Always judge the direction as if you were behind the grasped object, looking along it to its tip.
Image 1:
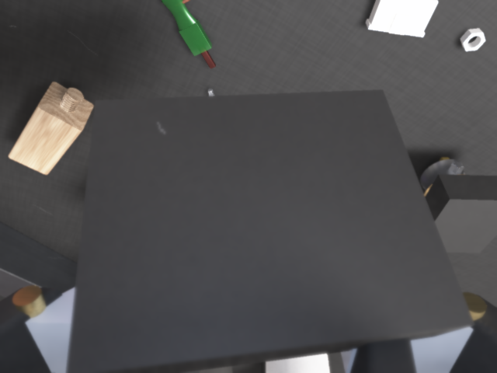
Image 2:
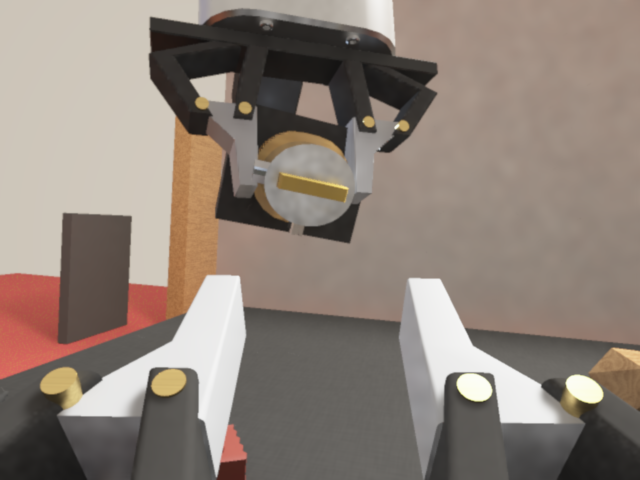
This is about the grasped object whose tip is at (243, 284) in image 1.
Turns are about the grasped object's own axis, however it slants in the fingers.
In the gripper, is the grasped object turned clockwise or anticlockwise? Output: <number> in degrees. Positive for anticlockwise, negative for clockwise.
7.7
